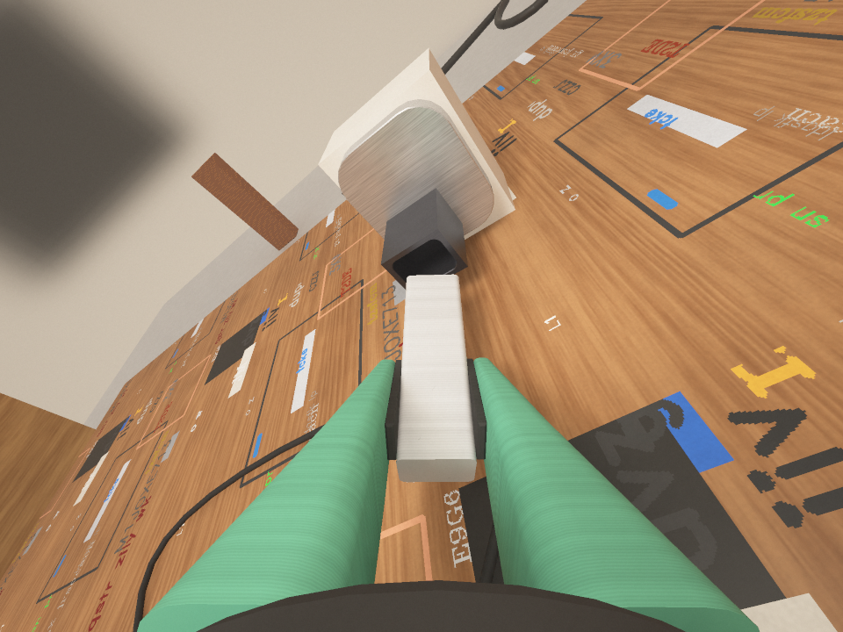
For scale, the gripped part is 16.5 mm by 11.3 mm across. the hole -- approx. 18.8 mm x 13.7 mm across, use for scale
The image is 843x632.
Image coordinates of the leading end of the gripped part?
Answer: (432, 288)
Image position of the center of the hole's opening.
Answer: (424, 265)
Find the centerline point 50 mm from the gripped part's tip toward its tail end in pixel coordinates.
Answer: (435, 430)
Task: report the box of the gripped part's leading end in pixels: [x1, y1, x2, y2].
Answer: [406, 274, 459, 302]
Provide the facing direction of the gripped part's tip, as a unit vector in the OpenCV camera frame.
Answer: [0.01, -0.71, 0.71]
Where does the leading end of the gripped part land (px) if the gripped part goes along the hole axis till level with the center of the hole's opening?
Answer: (432, 274)
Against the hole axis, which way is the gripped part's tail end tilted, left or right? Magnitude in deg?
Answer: left, 0.1°
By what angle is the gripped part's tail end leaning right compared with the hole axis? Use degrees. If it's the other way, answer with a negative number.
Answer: -0.1
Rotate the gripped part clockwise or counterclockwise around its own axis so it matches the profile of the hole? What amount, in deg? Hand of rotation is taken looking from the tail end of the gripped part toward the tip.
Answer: counterclockwise, 34.2°
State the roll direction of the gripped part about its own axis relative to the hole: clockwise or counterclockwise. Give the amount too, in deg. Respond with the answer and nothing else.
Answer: clockwise, 34.2°
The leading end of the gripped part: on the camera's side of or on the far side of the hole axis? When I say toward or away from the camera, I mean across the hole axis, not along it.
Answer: far side
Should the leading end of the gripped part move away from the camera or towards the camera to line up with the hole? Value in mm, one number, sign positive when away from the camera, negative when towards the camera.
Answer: -4
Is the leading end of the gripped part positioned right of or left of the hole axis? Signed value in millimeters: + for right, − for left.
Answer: 3
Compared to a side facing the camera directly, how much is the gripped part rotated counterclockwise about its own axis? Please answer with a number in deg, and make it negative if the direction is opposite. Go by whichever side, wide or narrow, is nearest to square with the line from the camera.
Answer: 0.0
